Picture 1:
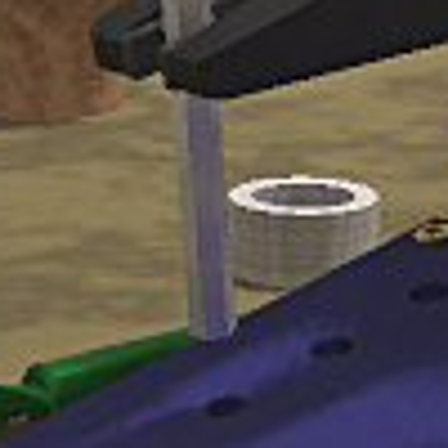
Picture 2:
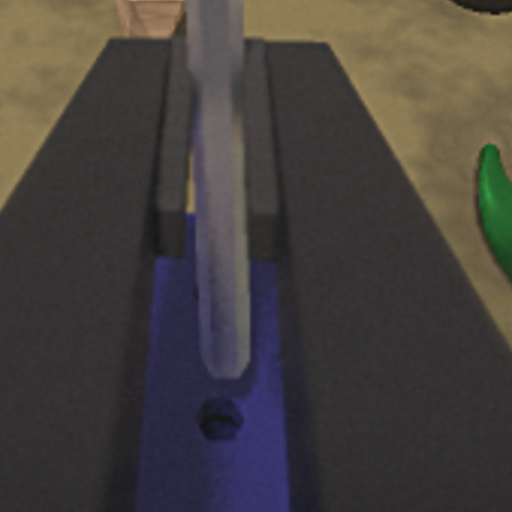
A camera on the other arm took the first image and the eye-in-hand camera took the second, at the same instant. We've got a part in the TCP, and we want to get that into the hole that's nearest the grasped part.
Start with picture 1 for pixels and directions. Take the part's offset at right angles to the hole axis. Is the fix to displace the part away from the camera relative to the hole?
No
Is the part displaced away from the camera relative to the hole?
Yes
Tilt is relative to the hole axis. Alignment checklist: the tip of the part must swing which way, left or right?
right
